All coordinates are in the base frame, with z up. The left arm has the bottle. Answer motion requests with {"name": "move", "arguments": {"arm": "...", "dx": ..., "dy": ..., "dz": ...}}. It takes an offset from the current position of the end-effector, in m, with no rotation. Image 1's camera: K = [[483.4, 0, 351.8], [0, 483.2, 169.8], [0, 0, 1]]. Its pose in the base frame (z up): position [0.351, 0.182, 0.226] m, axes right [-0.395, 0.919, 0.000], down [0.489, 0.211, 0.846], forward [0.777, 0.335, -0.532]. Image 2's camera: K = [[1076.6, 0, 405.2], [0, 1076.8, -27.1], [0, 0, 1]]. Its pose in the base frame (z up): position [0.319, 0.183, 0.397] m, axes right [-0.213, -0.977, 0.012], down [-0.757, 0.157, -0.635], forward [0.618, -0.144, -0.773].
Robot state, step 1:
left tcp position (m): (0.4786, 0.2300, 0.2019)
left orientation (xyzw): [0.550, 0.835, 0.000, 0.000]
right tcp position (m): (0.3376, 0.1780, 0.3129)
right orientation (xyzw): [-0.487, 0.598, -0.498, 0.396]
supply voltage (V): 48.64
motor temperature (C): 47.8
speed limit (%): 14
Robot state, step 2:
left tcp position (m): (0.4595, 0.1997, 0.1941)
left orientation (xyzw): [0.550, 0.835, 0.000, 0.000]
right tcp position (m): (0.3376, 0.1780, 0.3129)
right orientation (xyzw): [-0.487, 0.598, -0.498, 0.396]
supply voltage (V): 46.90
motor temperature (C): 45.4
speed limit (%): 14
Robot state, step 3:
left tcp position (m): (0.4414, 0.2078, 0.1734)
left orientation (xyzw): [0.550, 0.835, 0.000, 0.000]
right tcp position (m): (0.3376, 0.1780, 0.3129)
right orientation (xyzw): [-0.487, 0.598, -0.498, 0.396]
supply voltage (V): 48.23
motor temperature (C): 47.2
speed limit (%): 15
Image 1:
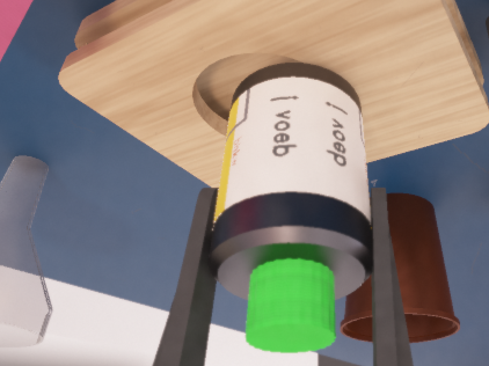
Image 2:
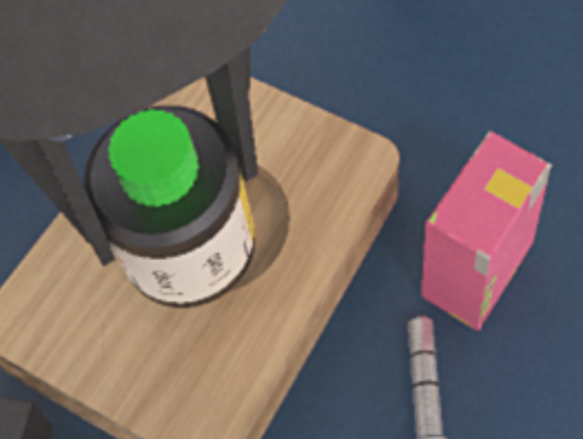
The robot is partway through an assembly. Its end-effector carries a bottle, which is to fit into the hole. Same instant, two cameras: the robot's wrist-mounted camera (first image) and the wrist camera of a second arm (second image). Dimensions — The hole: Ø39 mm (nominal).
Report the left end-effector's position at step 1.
(0.4786, 0.2300, 0.2019)
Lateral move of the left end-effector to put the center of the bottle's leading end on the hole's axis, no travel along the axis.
{"name": "move", "arguments": {"arm": "left", "dx": 0.0065, "dy": -0.0061, "dz": 0.0000}}
